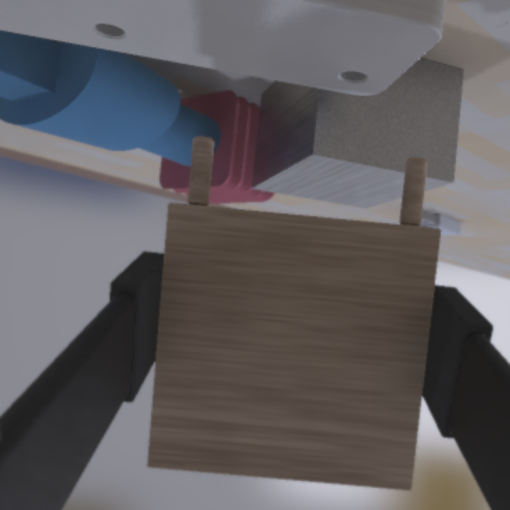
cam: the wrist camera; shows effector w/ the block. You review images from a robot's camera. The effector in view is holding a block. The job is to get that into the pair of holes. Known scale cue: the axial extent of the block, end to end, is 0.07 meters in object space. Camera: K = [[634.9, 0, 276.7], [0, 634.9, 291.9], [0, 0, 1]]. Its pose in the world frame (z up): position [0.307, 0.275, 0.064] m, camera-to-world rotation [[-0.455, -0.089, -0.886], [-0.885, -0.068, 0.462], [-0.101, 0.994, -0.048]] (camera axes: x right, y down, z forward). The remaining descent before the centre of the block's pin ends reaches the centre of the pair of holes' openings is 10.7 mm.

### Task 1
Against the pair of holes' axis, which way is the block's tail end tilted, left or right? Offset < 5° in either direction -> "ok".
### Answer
ok

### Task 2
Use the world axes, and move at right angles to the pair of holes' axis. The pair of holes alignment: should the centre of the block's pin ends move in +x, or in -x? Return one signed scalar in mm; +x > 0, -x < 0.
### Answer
23.1

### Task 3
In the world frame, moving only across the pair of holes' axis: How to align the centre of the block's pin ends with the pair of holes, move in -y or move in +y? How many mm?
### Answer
5.8 mm +y

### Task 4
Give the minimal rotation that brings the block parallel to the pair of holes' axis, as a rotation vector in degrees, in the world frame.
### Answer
[3, 7, 0]

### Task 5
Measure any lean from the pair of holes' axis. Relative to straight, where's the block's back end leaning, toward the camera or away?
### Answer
It's leaning away from the camera.

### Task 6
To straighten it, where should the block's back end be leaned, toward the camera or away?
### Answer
It should be leaned toward the camera.

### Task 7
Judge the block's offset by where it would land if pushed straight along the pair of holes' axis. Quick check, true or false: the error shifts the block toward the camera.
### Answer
False

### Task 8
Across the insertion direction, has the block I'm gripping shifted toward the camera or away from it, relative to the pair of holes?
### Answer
It has shifted away from the camera.

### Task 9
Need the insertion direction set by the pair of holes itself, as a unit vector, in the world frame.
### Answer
[0.00, 0.00, -1.00]

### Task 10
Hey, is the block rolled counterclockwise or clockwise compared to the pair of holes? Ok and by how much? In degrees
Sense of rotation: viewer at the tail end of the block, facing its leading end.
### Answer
11° counterclockwise

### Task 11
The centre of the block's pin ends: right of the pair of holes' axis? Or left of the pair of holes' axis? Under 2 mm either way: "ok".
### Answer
Right

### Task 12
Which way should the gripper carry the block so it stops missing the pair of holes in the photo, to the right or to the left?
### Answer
It should carry it to the left.

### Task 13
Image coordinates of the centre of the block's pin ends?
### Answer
(310, 148)

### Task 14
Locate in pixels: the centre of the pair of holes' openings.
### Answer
(236, 55)

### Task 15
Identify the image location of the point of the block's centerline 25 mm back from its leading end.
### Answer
(299, 266)

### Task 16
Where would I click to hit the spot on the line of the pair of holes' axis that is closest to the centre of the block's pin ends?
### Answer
(230, 112)

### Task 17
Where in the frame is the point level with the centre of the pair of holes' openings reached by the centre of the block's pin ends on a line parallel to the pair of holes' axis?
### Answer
(315, 98)

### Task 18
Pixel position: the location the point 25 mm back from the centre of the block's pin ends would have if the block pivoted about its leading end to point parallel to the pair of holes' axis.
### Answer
(298, 266)
